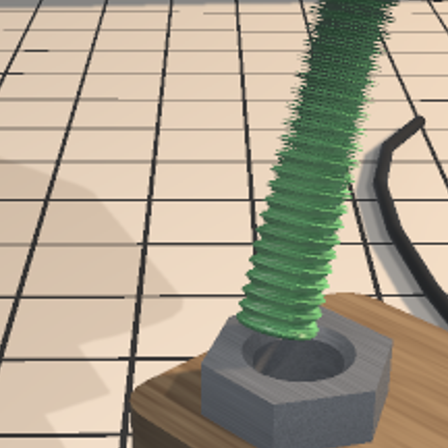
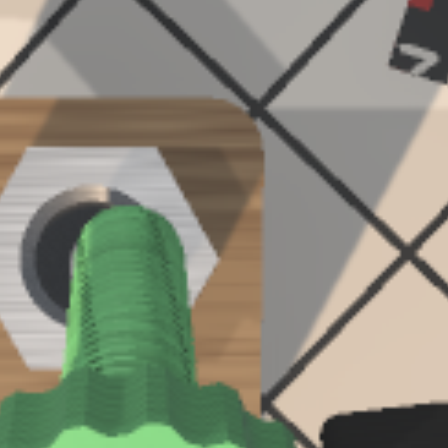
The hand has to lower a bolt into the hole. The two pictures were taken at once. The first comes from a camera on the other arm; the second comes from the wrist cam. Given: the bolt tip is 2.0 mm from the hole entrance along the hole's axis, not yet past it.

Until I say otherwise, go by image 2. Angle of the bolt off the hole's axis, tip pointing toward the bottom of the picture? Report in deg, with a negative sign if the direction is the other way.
-20

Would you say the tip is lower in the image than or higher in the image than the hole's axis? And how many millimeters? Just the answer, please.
higher, 0.3 mm

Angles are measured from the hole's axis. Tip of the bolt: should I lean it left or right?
Right.

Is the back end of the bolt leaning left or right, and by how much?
Right, 3°

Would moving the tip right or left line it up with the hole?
left

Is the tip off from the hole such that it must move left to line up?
yes
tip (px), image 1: (275, 328)
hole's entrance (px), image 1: (298, 351)
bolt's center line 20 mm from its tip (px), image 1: (309, 188)
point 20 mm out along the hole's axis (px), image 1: (303, 219)
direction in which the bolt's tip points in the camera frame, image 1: [-0.23, 0.94, 0.25]
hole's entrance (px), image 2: (91, 259)
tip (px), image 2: (129, 255)
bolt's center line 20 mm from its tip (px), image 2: (129, 323)
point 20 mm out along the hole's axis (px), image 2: (76, 253)
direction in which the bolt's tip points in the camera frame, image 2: [0.00, -0.45, 0.89]
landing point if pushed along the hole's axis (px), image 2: (130, 256)
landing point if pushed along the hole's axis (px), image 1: (275, 340)

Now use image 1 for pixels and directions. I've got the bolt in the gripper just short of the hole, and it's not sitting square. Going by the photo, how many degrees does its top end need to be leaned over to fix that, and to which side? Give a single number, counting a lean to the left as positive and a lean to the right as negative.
12°
